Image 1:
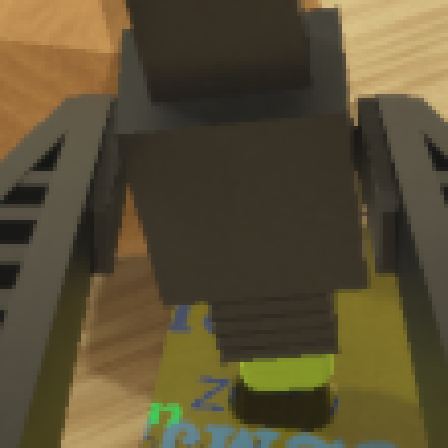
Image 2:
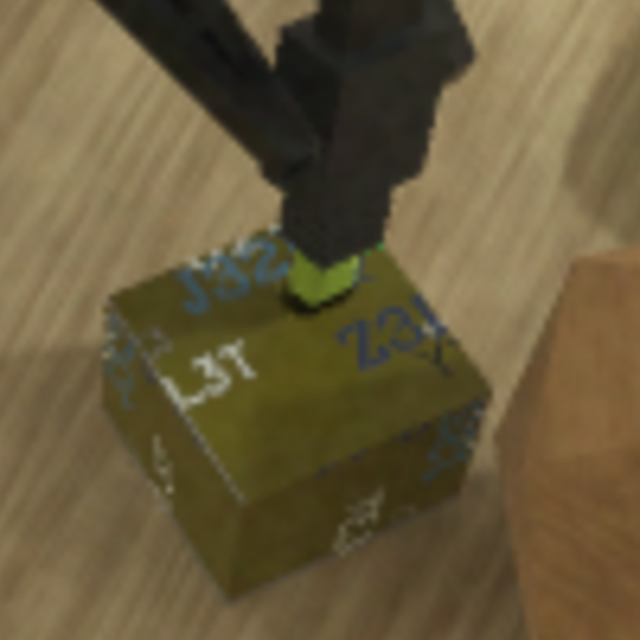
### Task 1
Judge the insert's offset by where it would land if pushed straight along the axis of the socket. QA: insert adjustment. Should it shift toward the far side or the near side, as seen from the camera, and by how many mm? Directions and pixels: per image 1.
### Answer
Near side, 2 mm
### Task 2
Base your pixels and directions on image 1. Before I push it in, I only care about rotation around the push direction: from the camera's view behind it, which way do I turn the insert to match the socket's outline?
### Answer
Clockwise
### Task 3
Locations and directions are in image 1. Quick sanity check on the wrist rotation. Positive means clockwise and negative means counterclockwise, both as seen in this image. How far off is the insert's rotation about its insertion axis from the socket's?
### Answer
-8°
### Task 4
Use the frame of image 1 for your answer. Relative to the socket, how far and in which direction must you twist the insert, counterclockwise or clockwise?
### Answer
Twist it 8° clockwise.
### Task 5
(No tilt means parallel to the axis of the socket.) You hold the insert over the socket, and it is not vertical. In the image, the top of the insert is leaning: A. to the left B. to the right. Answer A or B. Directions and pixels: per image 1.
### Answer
A
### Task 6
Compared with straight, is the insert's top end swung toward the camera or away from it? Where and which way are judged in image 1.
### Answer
The top end is swung toward the camera.
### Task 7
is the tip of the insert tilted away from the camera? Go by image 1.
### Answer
yes
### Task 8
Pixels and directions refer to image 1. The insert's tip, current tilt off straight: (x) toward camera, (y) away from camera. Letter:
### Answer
y
